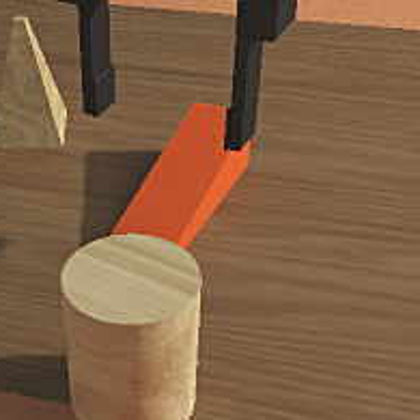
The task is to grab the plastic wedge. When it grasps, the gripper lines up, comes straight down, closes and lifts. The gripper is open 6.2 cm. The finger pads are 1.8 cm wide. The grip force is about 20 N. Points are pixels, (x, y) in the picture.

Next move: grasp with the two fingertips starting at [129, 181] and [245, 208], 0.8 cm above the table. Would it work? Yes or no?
Yes
